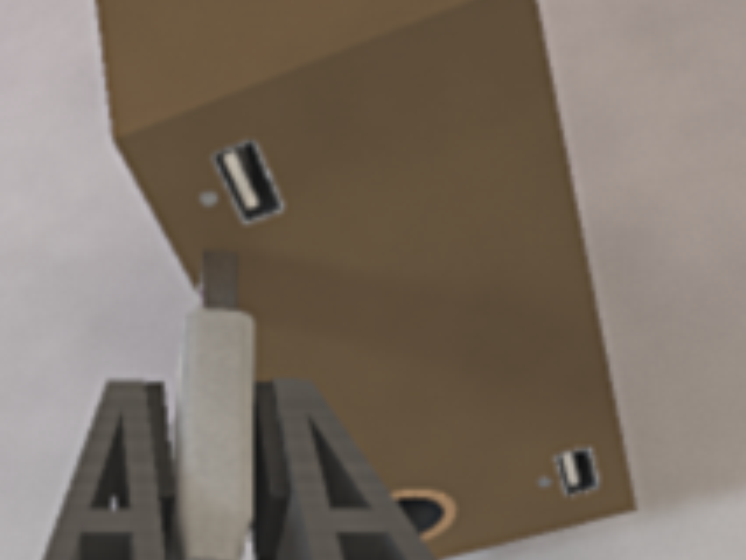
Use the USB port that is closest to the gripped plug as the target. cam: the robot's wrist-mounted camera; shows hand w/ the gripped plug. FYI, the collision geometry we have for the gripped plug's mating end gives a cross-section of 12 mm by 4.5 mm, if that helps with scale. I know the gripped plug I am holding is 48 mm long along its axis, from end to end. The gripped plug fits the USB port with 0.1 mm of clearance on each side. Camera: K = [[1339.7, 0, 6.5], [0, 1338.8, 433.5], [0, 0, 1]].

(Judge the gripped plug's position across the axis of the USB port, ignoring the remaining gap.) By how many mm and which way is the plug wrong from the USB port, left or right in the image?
6.3 mm left

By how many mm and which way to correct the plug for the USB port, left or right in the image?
6.3 mm right

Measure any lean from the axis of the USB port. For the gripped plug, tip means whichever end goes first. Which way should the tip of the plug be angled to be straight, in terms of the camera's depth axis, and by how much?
Toward the camera, 5°

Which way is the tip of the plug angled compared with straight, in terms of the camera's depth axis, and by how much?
Away from the camera, 5°

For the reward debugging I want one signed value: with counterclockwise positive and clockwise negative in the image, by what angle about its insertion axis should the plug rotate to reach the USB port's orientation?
25°

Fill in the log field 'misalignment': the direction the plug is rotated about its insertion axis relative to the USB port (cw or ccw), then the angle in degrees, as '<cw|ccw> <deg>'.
cw 25

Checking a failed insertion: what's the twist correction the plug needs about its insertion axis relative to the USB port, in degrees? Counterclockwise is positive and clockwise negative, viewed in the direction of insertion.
25°

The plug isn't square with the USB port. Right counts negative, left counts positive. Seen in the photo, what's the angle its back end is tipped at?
8°

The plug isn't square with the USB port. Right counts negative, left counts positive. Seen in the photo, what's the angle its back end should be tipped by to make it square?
-8°

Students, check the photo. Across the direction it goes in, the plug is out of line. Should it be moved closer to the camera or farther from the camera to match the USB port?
Closer

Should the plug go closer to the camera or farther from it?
Closer
